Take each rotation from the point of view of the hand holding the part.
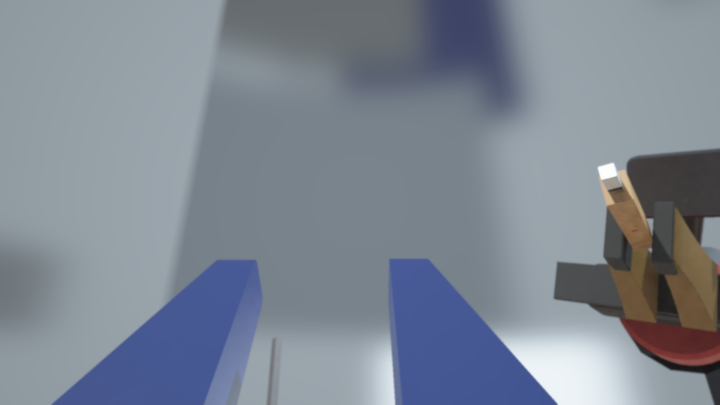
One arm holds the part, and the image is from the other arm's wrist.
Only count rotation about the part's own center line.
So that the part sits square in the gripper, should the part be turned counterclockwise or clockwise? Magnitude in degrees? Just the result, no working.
Counterclockwise, 16°
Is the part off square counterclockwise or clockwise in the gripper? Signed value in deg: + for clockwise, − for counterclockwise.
16
